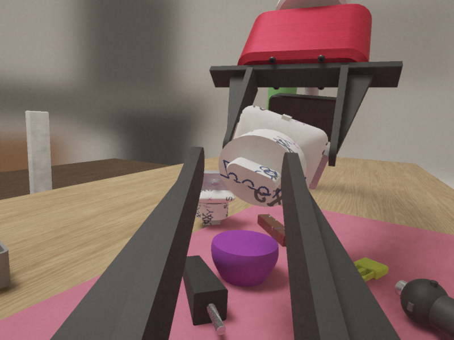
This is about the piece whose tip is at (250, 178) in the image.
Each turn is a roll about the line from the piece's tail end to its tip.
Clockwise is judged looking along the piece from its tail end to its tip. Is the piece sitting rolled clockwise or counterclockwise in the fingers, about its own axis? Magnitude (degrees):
Counterclockwise, 17.4°
